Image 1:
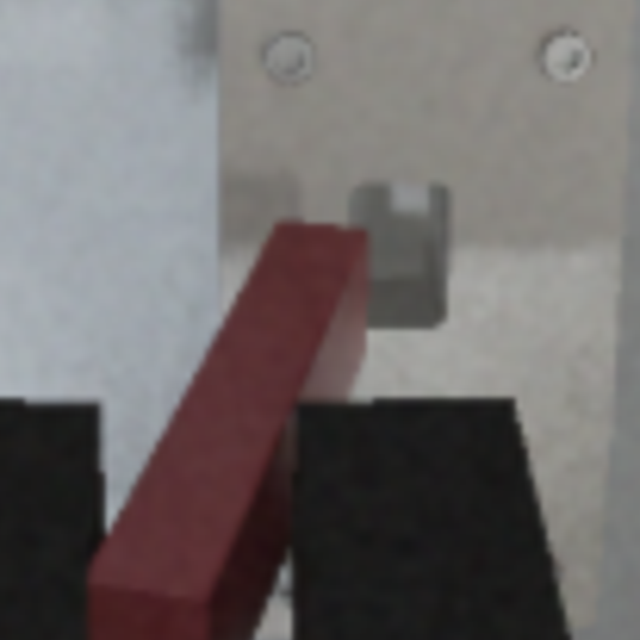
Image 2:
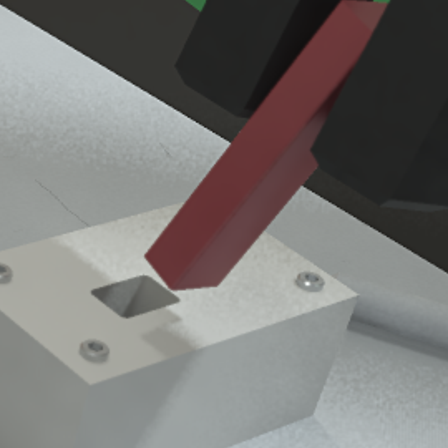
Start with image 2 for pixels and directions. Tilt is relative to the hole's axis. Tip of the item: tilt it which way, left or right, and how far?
19° to the right

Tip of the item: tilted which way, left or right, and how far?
19° to the left

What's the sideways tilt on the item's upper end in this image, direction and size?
Right, 19°

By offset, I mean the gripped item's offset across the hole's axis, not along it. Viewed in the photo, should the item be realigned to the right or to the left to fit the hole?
Left

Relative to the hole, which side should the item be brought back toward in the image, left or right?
Left

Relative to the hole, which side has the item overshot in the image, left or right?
Right

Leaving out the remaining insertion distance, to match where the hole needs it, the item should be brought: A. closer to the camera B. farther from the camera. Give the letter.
B

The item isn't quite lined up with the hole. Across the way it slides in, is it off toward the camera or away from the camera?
toward

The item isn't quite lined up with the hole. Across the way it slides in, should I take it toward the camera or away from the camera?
away
